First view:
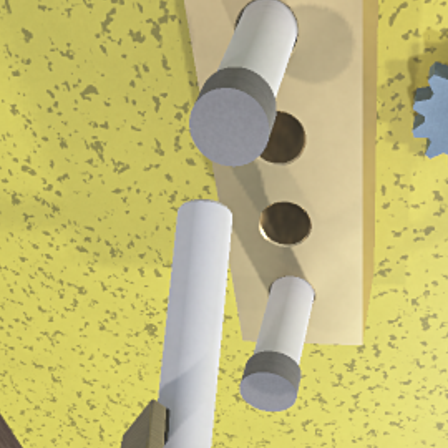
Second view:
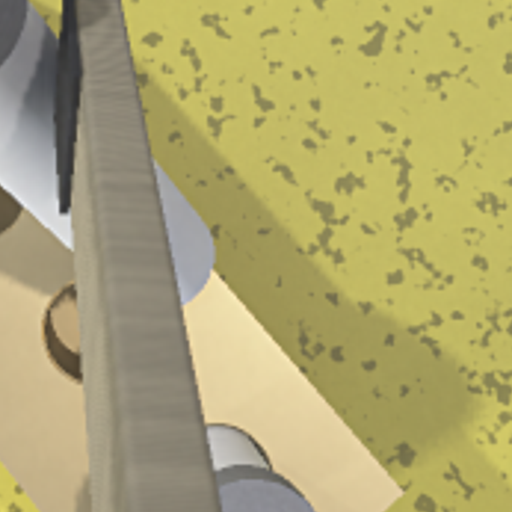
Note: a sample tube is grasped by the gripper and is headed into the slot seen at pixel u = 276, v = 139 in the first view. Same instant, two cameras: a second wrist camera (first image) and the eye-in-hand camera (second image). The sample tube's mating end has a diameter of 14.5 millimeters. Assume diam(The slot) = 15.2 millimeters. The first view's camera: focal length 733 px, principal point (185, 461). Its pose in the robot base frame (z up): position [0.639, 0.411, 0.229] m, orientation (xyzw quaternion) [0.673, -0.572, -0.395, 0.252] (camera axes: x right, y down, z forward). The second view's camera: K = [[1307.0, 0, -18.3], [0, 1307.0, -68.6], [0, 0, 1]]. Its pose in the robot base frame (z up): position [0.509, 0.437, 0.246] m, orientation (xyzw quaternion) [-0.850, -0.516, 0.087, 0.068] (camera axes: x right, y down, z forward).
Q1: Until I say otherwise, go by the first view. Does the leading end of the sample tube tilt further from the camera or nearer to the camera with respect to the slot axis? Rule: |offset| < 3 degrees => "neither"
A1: nearer

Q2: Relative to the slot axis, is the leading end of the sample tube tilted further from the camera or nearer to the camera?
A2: nearer

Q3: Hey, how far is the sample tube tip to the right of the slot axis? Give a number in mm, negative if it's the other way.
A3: -11.6

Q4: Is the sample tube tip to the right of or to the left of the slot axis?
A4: left

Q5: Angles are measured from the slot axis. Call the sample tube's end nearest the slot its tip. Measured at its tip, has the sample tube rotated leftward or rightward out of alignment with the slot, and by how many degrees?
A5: Leftward, 13°

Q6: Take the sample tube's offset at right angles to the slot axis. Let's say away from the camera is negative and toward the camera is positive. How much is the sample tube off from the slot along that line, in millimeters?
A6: -8.9 mm

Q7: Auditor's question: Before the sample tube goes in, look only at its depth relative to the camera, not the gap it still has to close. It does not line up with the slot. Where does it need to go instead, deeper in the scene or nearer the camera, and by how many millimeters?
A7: Nearer the camera, 8.9 mm
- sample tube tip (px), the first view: (205, 211)
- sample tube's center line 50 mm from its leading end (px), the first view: (186, 396)
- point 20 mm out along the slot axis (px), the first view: (263, 181)
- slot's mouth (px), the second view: (94, 330)
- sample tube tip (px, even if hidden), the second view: (162, 258)
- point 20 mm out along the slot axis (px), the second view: (95, 344)
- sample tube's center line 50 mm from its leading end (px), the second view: (20, 105)
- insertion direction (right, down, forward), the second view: [0.08, 0.21, 0.98]
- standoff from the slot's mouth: 28.0 mm
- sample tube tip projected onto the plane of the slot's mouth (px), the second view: (152, 251)
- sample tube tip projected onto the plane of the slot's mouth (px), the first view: (228, 152)

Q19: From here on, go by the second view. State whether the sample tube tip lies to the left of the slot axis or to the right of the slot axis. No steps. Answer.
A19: right

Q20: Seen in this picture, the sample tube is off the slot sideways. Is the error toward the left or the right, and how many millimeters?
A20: Toward the right, 8.8 mm
